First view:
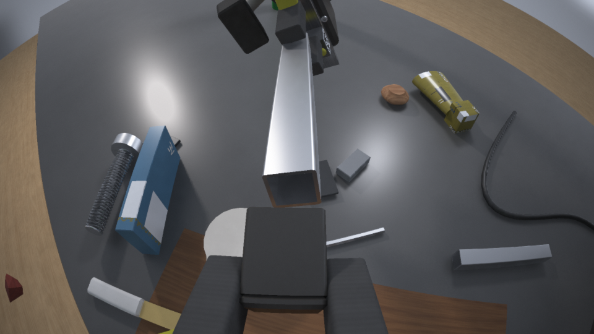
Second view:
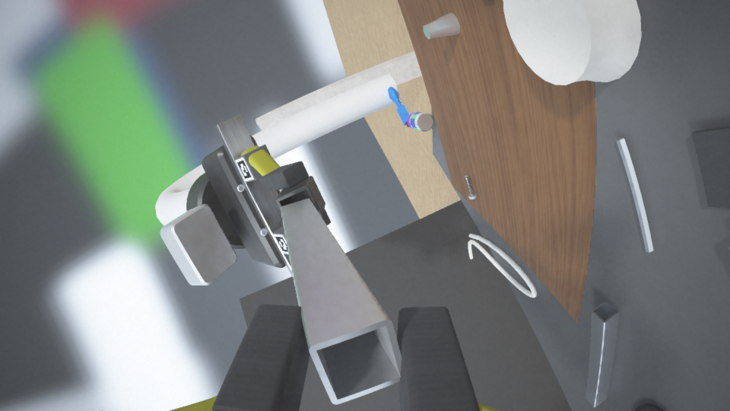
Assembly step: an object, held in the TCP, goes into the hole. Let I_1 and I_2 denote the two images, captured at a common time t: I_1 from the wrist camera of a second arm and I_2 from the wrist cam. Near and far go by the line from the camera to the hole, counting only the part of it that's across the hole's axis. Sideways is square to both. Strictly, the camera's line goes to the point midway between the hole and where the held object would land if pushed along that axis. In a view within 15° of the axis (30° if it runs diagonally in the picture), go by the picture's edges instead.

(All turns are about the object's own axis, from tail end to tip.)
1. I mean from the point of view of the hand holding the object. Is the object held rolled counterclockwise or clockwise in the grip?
Counterclockwise

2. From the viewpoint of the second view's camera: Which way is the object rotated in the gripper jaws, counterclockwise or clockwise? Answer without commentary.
Counterclockwise

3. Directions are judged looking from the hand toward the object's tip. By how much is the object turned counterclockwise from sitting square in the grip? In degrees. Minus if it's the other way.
+15
